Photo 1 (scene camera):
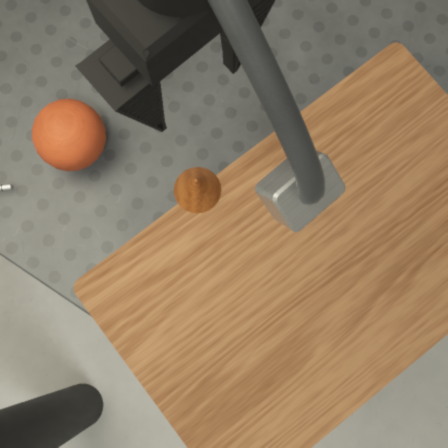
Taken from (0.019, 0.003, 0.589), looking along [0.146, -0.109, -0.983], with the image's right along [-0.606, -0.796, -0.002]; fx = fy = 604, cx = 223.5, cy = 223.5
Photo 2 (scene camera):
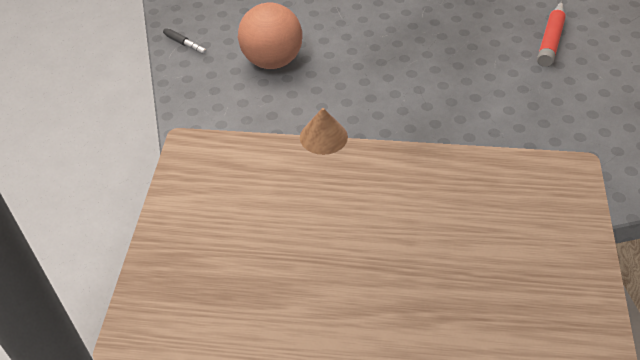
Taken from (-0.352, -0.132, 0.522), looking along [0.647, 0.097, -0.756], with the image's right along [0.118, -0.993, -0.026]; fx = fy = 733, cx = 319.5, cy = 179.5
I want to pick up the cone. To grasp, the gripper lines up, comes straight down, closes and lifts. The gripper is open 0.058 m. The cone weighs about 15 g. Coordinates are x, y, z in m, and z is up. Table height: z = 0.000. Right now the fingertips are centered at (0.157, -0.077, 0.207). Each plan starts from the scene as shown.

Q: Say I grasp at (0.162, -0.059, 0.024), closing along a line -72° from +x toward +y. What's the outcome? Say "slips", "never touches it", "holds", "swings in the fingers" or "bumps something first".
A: slips

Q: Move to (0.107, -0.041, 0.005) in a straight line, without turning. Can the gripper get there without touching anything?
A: Yes
